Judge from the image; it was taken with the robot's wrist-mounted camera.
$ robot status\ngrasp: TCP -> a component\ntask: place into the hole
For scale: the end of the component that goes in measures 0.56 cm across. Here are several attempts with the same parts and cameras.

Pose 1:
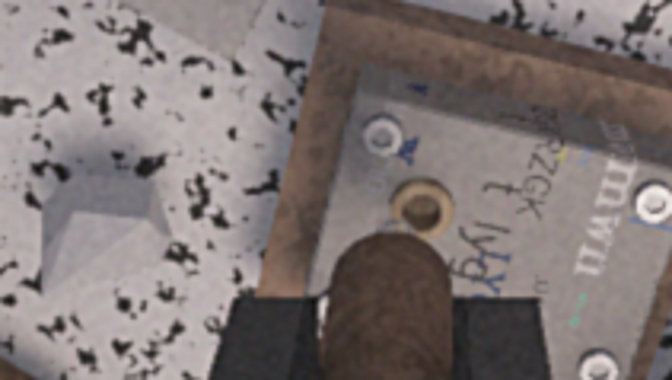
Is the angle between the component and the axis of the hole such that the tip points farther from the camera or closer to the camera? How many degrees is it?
3° farther
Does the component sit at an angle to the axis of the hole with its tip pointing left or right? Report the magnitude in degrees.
1° left

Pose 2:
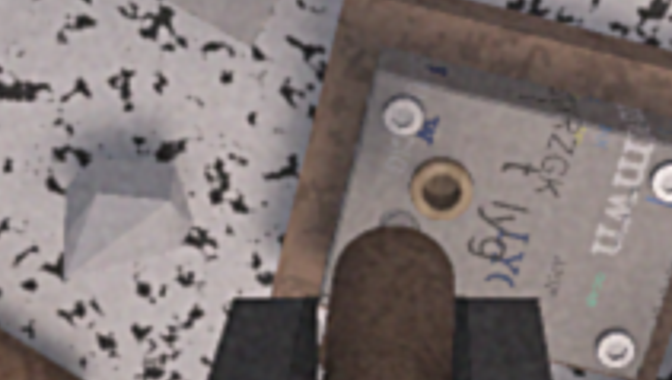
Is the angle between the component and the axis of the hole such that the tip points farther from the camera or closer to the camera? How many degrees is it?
0°
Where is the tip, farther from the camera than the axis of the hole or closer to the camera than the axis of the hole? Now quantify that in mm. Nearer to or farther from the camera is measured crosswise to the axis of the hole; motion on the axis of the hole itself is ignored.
0.5 mm farther
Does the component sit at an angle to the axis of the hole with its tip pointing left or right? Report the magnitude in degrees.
0°

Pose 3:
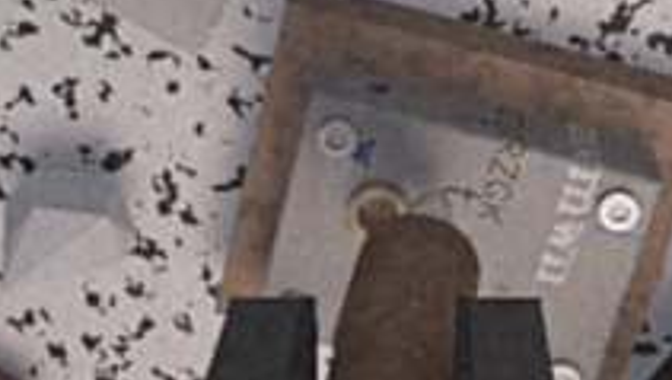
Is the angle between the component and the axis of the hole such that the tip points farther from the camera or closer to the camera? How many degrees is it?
3° closer
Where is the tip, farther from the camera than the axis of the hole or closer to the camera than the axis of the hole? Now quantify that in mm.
4.7 mm closer
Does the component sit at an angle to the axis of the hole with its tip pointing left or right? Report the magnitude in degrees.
3° right

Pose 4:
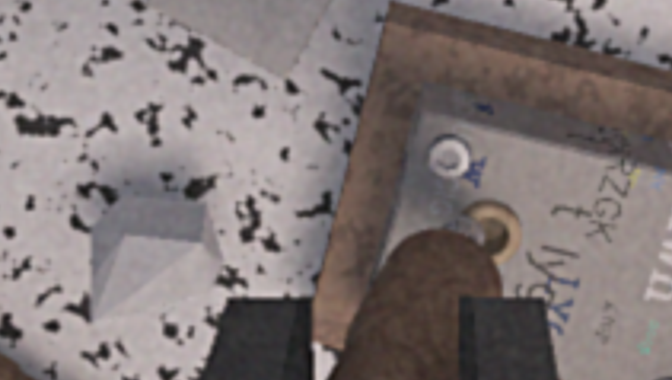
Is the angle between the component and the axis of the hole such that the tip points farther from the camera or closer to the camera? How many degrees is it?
2° farther
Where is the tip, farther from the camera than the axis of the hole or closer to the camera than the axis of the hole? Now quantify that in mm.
2.1 mm closer
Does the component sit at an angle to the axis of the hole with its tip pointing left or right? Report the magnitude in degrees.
11° right

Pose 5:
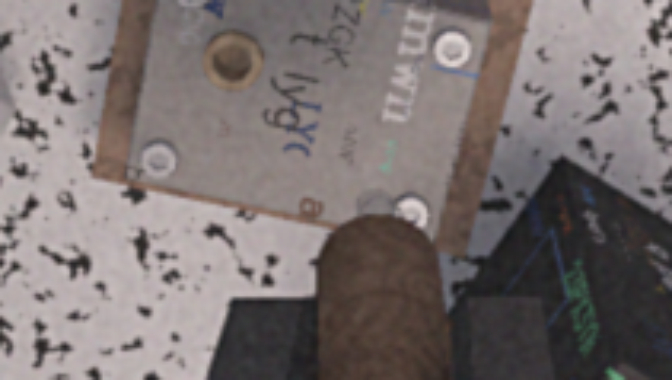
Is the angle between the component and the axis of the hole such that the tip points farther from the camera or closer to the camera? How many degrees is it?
2° closer
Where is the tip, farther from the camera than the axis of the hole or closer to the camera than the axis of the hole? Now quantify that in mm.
6.9 mm farther
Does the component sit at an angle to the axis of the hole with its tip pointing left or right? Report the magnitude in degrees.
4° left

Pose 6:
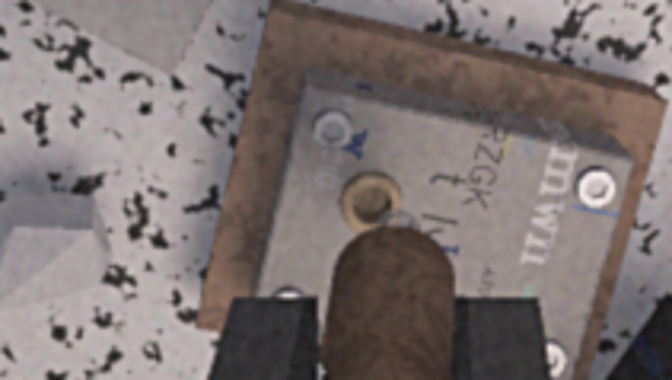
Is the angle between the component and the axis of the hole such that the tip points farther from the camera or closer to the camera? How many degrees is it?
3° closer
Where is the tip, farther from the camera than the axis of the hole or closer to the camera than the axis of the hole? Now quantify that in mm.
0.5 mm closer
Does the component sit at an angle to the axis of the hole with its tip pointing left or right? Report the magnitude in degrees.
7° right

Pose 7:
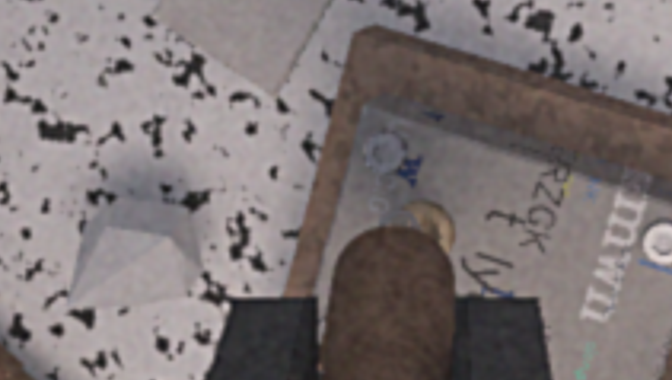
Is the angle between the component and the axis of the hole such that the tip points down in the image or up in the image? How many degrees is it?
10° up
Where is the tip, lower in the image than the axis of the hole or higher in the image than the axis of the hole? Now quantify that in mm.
2.5 mm higher
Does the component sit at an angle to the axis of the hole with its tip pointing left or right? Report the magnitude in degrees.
12° left

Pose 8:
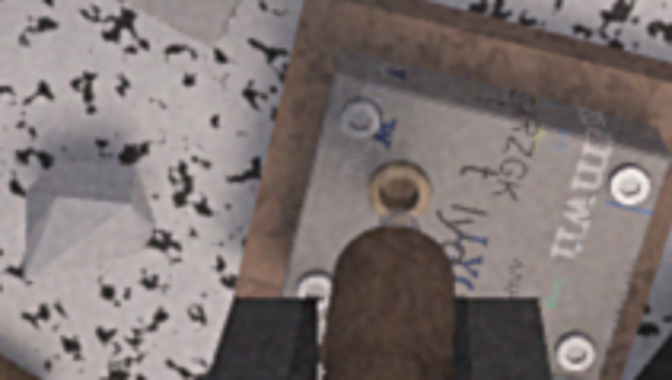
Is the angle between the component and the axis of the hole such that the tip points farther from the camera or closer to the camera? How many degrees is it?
0°
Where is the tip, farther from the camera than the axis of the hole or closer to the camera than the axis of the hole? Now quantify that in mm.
0.0 mm
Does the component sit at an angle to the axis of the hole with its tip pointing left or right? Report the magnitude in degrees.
0°
